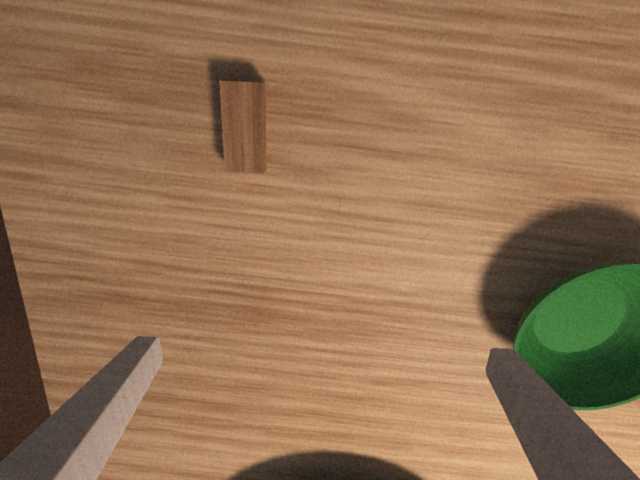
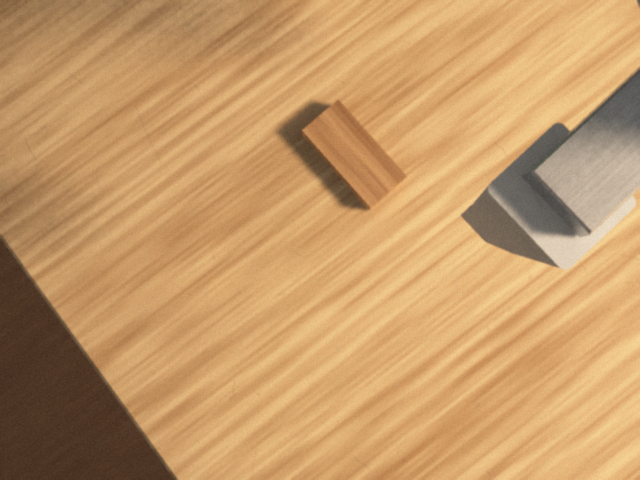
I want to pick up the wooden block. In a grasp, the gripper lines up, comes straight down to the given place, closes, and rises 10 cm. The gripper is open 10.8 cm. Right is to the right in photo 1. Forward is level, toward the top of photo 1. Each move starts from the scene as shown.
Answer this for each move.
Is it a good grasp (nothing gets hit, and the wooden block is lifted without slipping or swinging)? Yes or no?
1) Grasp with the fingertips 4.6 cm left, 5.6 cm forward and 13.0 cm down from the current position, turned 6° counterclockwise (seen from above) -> Yes
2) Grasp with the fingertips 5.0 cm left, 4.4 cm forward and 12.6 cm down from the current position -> Yes
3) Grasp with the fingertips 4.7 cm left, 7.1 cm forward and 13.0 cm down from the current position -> Yes
